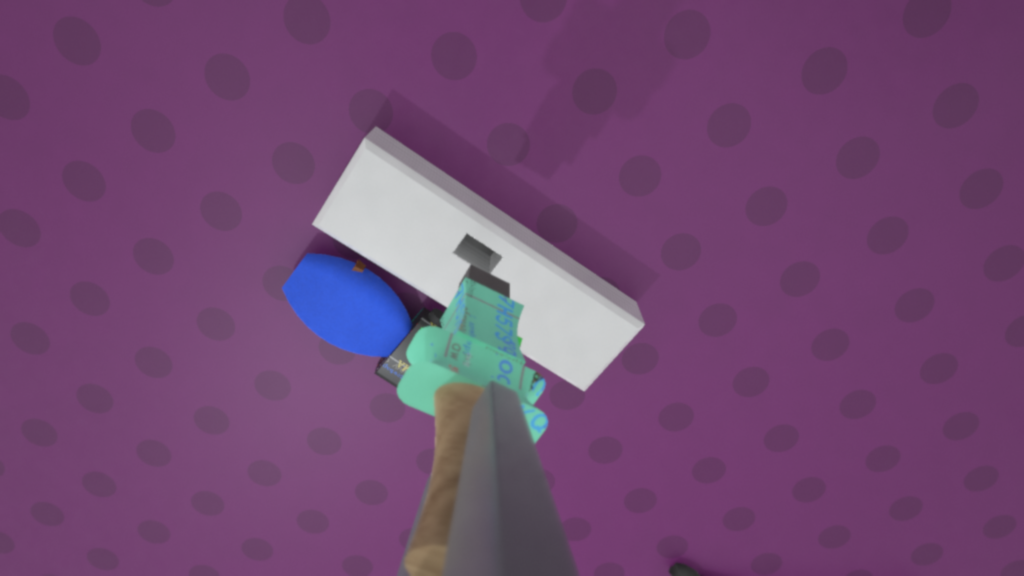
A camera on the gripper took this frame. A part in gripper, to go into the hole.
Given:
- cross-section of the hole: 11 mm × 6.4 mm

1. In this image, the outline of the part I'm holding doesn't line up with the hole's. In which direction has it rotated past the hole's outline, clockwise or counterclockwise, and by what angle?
Counterclockwise, 6°.
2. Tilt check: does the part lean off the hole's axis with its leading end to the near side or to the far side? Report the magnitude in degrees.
4° to the near side
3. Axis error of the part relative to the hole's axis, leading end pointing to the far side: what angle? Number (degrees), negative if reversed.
-4
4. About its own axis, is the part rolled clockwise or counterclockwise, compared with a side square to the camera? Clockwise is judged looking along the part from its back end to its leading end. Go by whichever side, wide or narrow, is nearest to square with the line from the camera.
Clockwise
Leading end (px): (484, 282)
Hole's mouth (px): (478, 255)
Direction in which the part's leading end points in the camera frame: [0.01, -0.49, 0.87]
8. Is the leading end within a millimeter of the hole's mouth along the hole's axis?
No
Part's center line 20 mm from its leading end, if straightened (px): (480, 324)
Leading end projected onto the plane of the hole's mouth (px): (487, 255)
